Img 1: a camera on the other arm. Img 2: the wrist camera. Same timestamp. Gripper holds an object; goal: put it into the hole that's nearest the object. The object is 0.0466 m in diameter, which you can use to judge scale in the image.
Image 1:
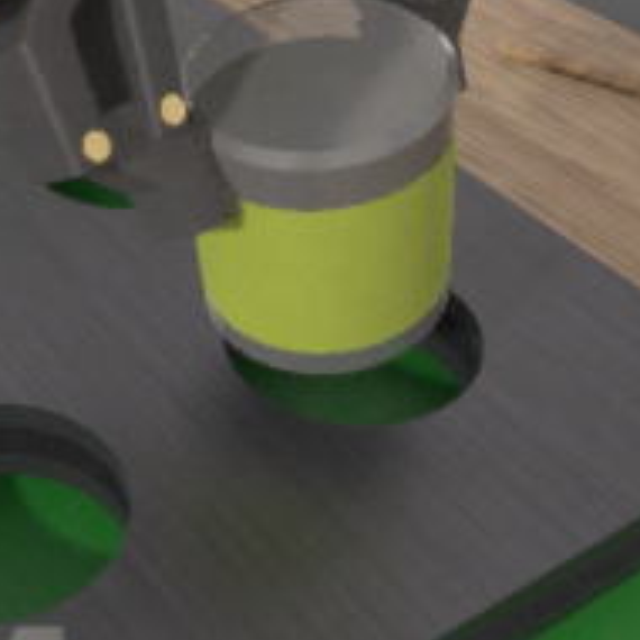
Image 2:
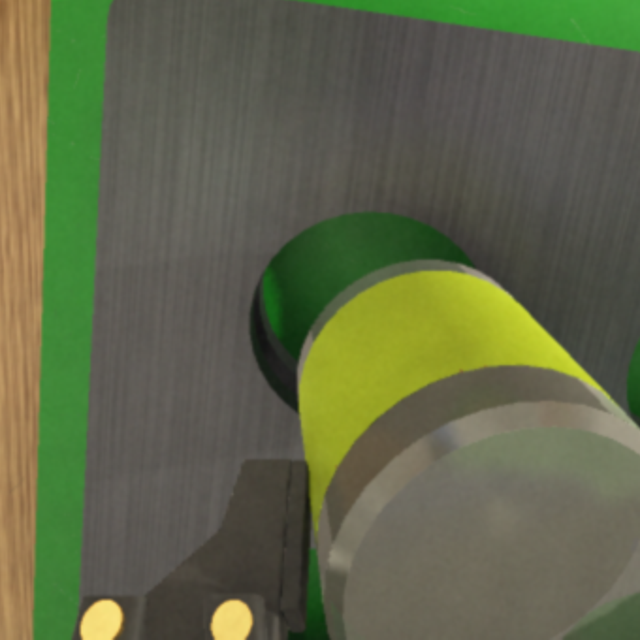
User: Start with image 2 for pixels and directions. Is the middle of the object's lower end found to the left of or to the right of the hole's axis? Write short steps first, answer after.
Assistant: Leading end at (415, 369), hole at (370, 328)
Gap along the axis ≈ 16.0 mm
Pushed straight in, it lands at (410, 332)
Its miss has a component of 39.1 px to the right
Scale that way ≈ 4.55 px/mm
Offset = 39.1 / 4.55 = 8.6 mm
Answer: Right
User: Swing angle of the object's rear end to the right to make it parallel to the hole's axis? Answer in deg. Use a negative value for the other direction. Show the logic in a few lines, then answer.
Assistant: Leading end at (415, 369)
50 mm back along its center line: (512, 570)
If it were straight, that would be at (446, 577)
The difference has a component of 67.2 px to the right
At about 8.21 px/mm, that's 67.2 / 8.21 = 8.2 mm
Its rear end leans asin(8.2 / 50) = 9° that way, so its leading end points to the left
Answer: -9
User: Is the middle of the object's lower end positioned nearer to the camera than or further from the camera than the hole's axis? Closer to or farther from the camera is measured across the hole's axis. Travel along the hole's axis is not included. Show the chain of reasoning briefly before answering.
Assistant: Image 2: leading end at (415, 369), hole at (370, 328)
Image 1: leading end at (325, 289), hole at (352, 334)
Let g be the gap along the axis, d the offset away from image 2's camera, and s the offset to the right in image 2
s ≈ 8.6 mm
In image 2 it looks 7.9 mm out along the axis: 0.44 g + 0.9 d - 0.06 s = 7.9
In image 1 it looks 8.1 mm out along the axis: 0.76 g + 0.36 d - 0.54 s = 8.1
Solving: g = 16.1 mm, d = 1.5 mm
Answer: Further
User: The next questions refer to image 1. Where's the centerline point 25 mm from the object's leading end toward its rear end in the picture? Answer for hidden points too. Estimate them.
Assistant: (320, 192)
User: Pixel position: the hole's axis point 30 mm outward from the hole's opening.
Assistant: (366, 215)
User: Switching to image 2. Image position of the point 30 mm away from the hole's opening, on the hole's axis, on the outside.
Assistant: (372, 405)
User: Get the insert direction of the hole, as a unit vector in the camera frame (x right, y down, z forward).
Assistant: [0.00, -0.24, 0.97]
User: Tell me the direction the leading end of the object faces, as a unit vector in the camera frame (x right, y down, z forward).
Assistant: [-0.16, -0.23, 0.96]
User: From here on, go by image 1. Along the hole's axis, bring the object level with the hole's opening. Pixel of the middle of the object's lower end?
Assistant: (319, 351)
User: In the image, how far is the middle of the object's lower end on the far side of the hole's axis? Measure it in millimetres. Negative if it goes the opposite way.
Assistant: -6.2
